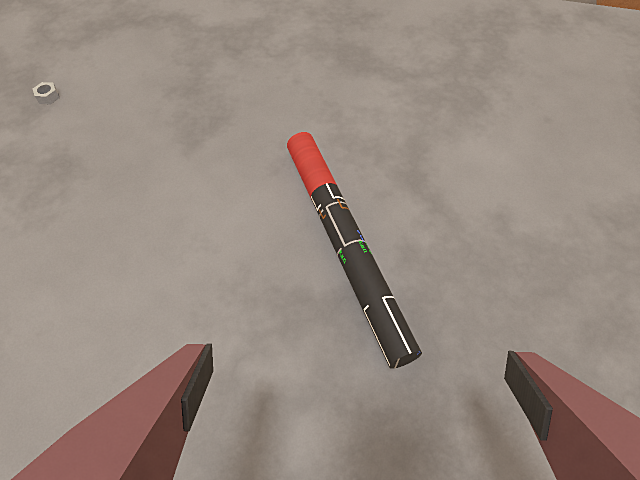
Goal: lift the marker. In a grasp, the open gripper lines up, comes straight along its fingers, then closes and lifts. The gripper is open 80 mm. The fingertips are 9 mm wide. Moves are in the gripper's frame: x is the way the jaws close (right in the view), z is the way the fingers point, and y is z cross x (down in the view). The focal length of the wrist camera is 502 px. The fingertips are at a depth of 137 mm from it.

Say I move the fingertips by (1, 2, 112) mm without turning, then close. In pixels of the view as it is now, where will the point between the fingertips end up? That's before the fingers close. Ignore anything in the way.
(347, 242)

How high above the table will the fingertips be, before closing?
18 mm

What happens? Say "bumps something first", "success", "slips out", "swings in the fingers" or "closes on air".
slips out

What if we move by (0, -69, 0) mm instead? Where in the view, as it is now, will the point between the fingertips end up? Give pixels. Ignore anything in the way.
(371, 100)

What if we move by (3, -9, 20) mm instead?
(366, 300)

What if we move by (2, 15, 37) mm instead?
(356, 342)

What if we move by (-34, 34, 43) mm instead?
(259, 377)

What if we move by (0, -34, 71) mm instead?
(352, 187)

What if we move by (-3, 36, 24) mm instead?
(342, 415)

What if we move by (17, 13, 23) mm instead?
(404, 360)

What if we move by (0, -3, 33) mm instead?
(353, 299)
